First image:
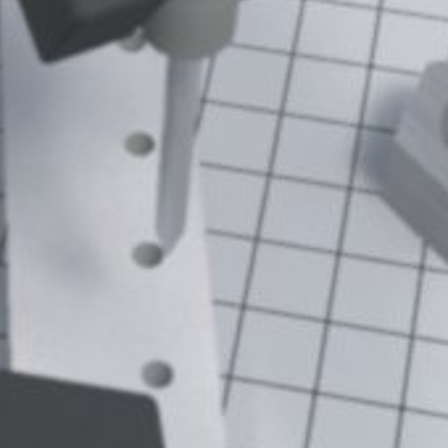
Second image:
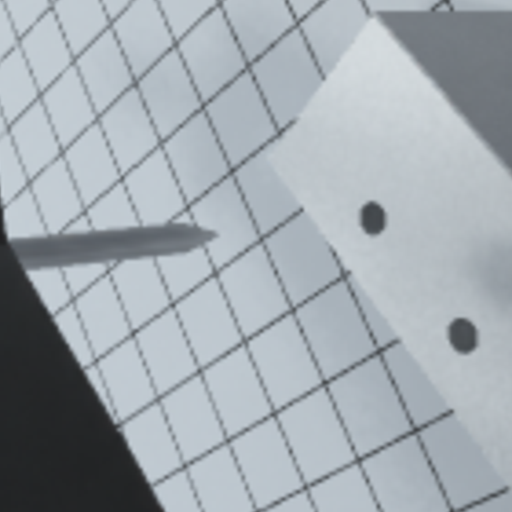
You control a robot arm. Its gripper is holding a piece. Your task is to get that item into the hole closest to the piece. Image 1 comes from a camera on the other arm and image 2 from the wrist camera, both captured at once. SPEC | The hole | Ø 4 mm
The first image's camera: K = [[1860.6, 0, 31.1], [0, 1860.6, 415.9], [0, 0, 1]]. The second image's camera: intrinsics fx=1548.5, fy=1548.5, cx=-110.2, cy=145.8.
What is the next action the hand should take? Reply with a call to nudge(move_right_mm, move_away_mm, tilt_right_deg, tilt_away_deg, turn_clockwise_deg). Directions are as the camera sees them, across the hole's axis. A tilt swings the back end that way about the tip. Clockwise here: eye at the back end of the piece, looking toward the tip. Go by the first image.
nudge(0.1, -0.1, 0, 0, 0)
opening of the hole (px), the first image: x=157, y=374
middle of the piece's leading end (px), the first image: x=167, y=254
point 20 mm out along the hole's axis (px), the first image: x=166, y=277
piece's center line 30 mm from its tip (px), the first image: x=184, y=65
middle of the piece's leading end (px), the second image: x=217, y=234
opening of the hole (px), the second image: x=372, y=218
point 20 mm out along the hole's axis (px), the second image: x=245, y=231
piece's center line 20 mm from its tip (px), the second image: x=68, y=249
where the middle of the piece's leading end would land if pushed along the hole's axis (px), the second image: x=373, y=218
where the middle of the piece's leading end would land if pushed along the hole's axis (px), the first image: x=156, y=373
